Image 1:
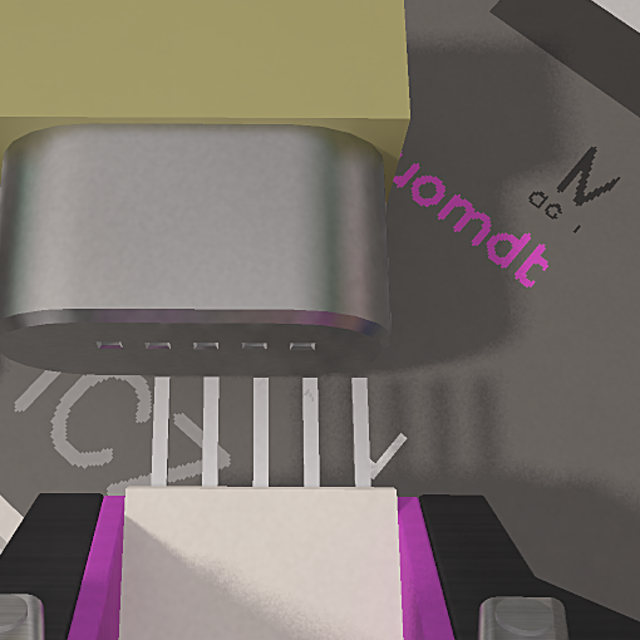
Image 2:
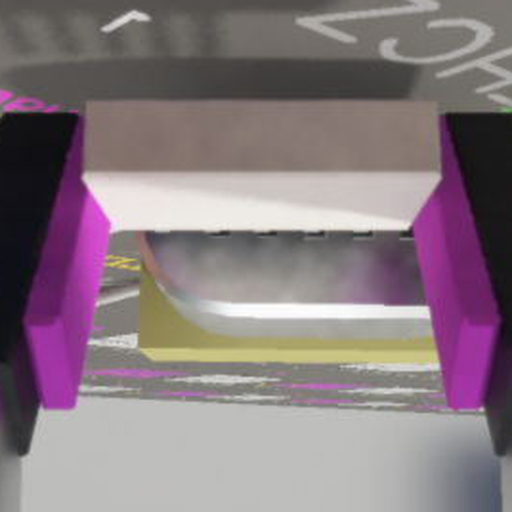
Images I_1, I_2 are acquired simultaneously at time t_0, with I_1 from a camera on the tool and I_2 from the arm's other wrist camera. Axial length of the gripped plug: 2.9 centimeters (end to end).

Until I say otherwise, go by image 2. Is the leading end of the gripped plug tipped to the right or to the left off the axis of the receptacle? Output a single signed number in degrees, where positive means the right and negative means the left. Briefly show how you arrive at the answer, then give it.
Leading end at (261, 224)
20 mm back along its center line: (261, 171)
If it were straight, that would be at (261, 171)
The difference has a component of 0.0 px to the right
At about 12.01 px/mm, that's 0.0 / 12.01 = 0.0 mm
Its back end leans asin(0.0 / 20) = 0° that way
So: 0
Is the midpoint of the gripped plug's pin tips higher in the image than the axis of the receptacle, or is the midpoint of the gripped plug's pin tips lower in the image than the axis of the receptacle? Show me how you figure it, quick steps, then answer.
Leading end at (261, 224), receptacle at (315, 227)
Gap along the axis ≈ 3.7 mm
Pushed straight in, it lands at (261, 232)
Its miss has a component of 5.5 px toward the bottom of the picture
Scale that way ≈ 9.12 px/mm
Offset = 5.5 / 9.12 = 0.6 mm
So: lower
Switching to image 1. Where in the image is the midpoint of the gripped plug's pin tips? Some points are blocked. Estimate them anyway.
(260, 379)
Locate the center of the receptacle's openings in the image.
(206, 346)
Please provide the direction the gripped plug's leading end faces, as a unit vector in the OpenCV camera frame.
[0.01, -0.91, 0.41]
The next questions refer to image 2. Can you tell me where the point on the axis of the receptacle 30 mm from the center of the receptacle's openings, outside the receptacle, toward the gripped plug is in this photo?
(336, 141)
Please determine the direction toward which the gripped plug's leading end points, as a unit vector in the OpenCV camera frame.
[0.00, 0.29, 0.96]
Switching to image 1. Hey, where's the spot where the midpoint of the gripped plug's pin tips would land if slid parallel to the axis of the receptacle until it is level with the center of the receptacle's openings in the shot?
(260, 344)
